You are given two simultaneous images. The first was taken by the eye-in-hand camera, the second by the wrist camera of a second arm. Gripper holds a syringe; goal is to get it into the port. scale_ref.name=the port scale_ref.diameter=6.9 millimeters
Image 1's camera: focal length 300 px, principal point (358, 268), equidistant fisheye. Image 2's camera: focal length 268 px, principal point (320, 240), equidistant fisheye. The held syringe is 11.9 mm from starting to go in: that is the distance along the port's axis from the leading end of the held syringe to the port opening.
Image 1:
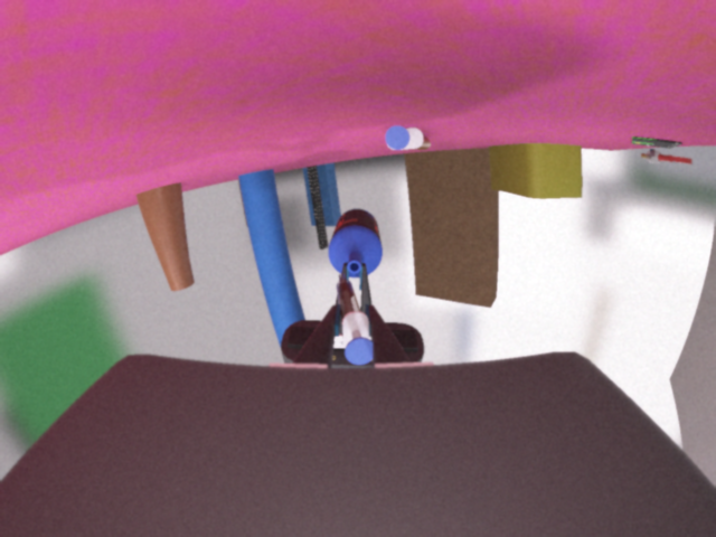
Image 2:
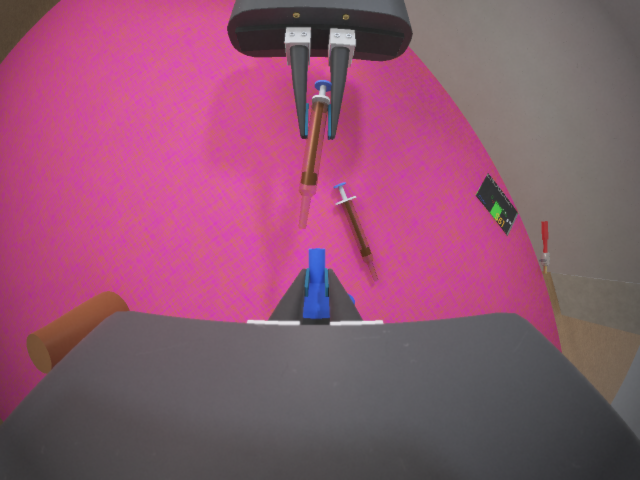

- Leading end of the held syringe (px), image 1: (341, 276)
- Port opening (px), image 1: (354, 267)
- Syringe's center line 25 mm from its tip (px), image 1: (344, 288)
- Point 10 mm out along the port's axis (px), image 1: (353, 272)
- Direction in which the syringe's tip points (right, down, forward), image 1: [-0.13, -0.29, 0.95]
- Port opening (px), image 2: (316, 248)
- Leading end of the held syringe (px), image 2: (302, 228)
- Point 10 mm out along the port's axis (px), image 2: (316, 231)
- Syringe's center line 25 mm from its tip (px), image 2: (308, 185)
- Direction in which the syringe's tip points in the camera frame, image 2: [-0.13, 0.99, -0.04]
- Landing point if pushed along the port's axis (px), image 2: (302, 249)
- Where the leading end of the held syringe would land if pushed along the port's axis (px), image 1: (342, 269)

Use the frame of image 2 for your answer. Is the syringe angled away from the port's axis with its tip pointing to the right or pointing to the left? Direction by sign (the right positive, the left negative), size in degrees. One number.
-8

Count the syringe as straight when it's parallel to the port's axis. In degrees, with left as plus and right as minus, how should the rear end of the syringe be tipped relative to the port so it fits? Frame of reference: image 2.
+8°

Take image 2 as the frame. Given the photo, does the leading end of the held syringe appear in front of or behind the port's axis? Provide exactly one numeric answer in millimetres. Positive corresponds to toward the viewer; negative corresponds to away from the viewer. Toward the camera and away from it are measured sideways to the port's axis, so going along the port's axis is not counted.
1.7

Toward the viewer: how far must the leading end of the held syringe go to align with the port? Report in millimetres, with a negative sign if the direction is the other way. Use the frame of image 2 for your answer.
-1.7

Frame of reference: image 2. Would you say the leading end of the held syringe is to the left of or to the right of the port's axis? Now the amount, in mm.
Left, 8.4 mm

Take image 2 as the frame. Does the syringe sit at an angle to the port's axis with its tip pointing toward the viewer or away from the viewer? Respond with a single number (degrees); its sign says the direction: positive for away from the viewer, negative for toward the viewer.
-5

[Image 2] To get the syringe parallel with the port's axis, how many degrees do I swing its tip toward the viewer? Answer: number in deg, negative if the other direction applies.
-5
